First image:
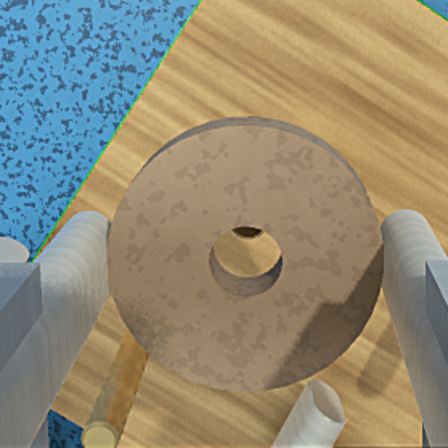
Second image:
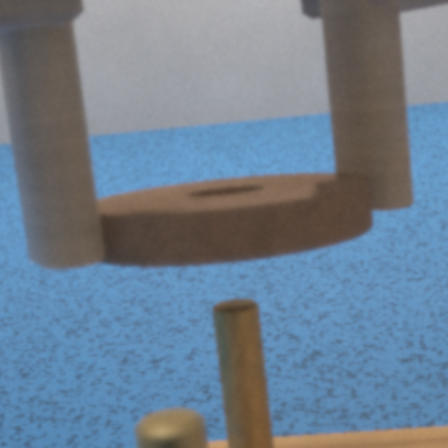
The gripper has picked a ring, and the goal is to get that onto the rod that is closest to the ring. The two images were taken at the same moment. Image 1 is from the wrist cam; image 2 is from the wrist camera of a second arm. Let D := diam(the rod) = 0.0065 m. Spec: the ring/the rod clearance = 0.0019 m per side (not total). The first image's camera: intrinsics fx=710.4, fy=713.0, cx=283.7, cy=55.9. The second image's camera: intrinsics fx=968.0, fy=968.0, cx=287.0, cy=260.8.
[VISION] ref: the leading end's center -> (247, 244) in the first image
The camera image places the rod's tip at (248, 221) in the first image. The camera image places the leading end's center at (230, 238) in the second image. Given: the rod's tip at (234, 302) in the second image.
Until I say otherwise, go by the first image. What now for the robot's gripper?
It's lined up and straight, so push it straight on.
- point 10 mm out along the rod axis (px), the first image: (245, 245)
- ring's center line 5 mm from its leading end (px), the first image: (246, 257)
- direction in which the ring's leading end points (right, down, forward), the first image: [-0.01, -0.12, 0.99]
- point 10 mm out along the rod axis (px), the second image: (227, 231)
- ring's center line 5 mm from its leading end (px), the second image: (226, 202)
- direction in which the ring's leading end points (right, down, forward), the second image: [0.09, 0.98, 0.18]
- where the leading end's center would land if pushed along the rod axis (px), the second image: (237, 302)
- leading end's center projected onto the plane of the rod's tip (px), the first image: (250, 222)
